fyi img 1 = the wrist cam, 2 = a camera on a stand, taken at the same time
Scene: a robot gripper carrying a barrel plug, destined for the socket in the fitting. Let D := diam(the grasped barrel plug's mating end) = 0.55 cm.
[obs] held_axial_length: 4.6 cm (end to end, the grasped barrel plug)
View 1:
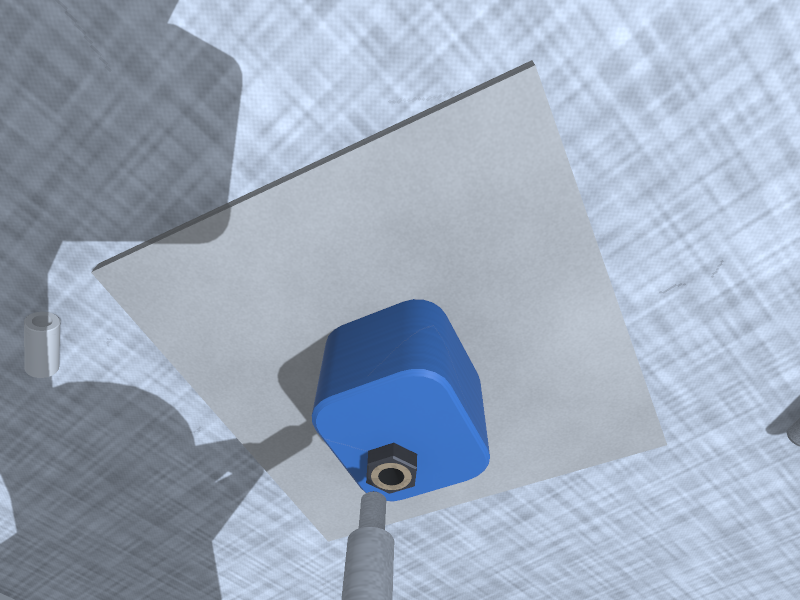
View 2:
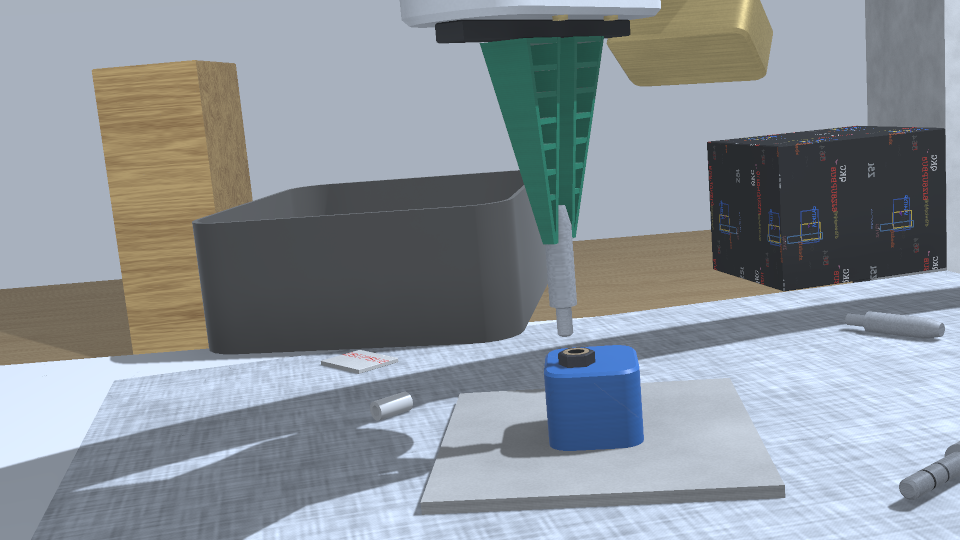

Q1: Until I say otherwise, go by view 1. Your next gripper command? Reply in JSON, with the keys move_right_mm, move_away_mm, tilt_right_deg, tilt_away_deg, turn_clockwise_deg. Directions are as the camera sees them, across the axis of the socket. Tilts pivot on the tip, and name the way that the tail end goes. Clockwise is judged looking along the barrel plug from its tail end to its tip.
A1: {"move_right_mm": 3.6, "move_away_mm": -0.3, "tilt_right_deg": 0, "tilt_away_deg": 0, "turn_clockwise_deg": 0}
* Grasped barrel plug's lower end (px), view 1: (373,497)
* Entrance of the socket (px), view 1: (391,476)
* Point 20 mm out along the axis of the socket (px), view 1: (388,556)
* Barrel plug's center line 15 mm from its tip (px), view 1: (369,559)
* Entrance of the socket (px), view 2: (576,351)
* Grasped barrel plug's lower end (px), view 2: (565,335)
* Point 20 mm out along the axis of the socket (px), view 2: (572,295)
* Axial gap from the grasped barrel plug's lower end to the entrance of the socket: 6 mm
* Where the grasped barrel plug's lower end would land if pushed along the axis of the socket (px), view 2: (566,350)
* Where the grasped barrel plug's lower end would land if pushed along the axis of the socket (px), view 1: (375,476)
